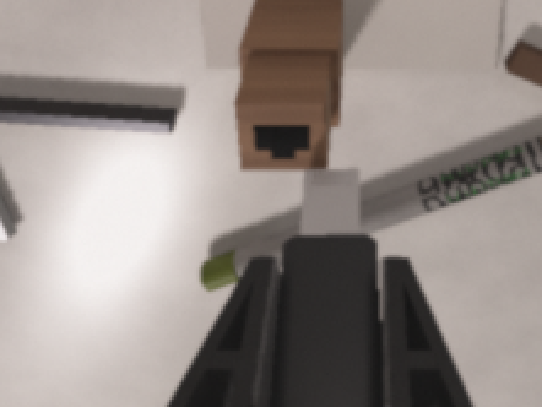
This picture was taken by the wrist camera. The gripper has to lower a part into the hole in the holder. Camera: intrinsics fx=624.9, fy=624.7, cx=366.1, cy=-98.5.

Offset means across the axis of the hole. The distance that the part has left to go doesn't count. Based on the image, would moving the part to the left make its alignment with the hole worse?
No
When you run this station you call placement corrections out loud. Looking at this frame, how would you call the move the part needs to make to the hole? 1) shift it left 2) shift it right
1
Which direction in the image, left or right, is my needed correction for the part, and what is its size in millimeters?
Left, 12 mm
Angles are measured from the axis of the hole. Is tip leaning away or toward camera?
toward
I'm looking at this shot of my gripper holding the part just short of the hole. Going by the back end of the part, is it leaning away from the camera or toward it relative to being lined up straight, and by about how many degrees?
Away from the camera, 14°
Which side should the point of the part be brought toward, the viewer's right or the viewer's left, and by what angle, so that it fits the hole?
The viewer's right, 3°
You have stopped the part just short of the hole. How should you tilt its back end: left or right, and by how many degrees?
Left, 3°
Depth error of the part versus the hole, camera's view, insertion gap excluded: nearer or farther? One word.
farther
